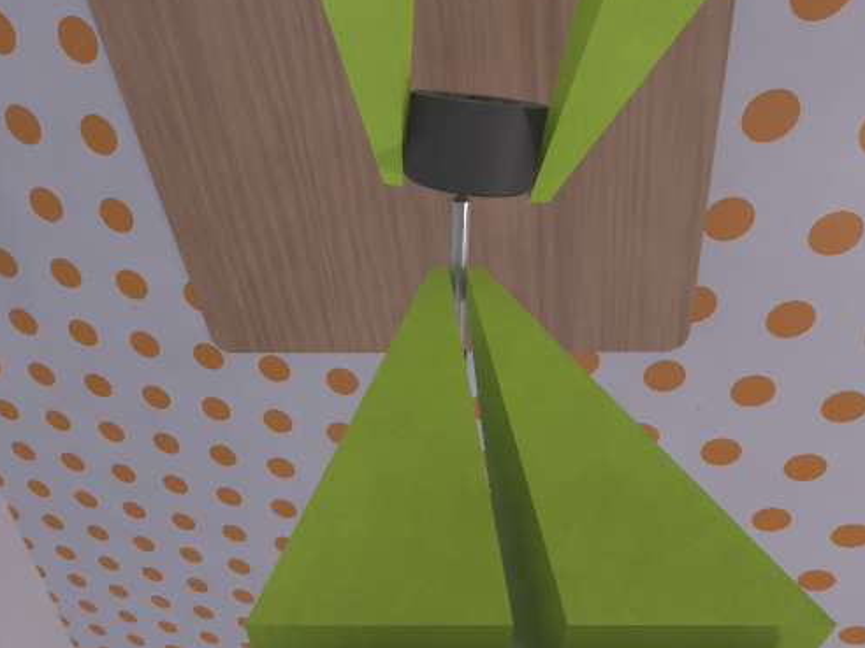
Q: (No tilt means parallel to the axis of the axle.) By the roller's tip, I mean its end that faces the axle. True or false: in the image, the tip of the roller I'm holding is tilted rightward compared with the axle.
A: False
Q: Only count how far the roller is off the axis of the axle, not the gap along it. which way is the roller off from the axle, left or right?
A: right
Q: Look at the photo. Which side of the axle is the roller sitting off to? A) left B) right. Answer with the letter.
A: B
